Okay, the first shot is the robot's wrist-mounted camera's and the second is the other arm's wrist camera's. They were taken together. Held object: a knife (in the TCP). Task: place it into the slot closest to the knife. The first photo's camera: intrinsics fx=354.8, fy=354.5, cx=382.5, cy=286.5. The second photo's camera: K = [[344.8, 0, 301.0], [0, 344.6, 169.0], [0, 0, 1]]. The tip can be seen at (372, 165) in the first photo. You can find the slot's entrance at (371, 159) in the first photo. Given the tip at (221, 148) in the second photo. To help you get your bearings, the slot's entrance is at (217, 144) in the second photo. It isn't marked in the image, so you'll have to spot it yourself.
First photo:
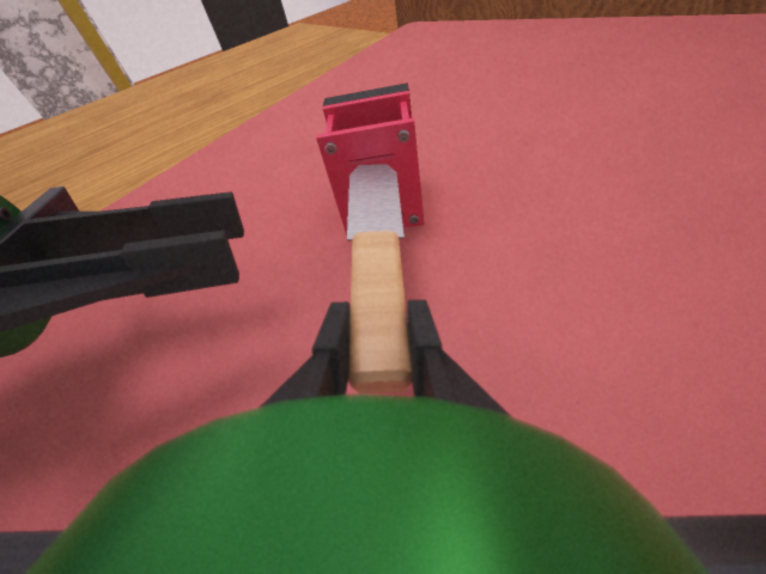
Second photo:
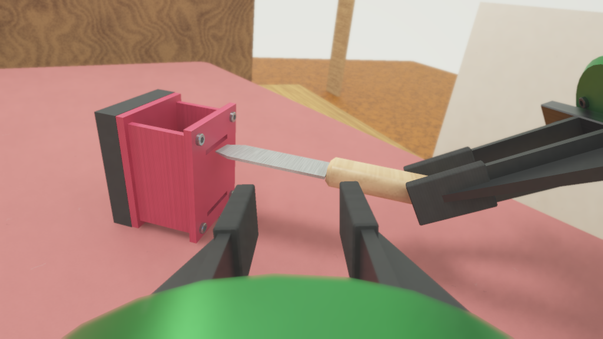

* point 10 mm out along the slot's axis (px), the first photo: (371, 170)
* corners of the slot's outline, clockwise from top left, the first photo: (347, 160), (394, 153), (395, 158), (348, 165)
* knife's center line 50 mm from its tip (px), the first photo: (375, 234)
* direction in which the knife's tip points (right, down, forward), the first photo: [-0.04, -0.75, 0.66]
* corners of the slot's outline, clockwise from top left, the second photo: (205, 150), (227, 134), (227, 138), (205, 155)
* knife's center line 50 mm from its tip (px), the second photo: (322, 169)
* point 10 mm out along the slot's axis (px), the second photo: (236, 148)
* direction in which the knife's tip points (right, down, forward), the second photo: [-0.97, -0.20, 0.15]
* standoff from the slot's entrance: 0.0020 m
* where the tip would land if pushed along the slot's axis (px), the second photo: (217, 147)
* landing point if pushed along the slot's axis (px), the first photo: (372, 163)
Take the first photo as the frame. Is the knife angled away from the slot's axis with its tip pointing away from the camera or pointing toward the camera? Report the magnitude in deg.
0°
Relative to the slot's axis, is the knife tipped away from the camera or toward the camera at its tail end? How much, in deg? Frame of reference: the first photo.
0°
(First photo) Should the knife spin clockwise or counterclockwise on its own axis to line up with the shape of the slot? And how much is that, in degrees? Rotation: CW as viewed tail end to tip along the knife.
counterclockwise, 8°
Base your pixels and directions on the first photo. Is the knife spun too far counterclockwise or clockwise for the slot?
Clockwise
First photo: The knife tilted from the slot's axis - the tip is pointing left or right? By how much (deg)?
left, 1°
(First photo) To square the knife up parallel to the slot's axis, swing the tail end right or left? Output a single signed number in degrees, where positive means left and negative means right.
+1
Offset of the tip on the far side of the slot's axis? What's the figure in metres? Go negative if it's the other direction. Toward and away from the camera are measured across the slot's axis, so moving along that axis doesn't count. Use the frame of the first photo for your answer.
+0.0018
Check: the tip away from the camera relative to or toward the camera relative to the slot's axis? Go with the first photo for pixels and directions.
away
